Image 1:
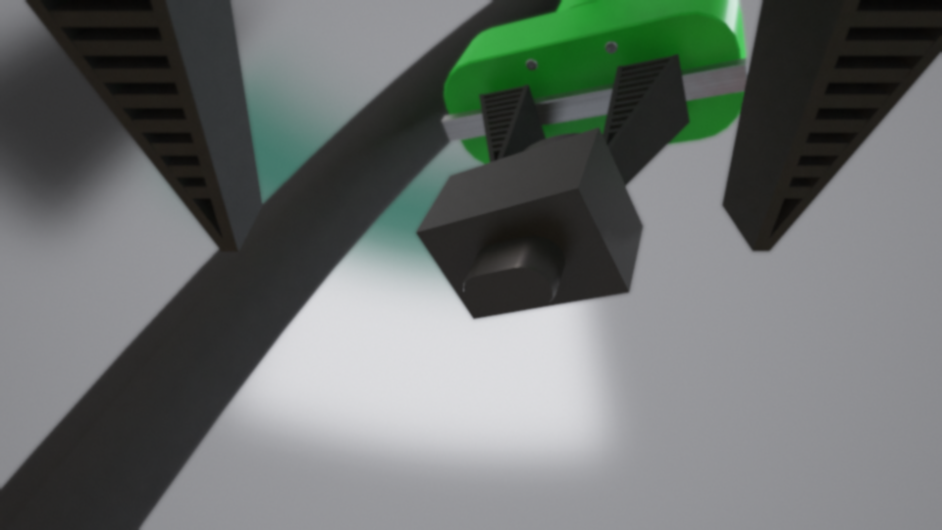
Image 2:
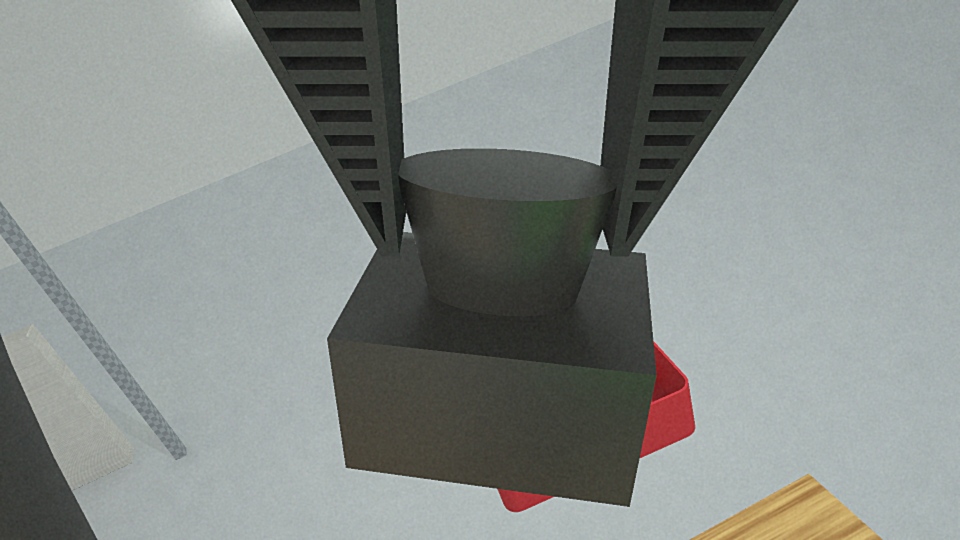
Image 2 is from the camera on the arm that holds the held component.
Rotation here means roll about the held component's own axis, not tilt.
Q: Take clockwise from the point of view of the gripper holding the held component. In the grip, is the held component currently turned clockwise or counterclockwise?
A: Clockwise
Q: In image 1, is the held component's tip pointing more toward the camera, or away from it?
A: Toward
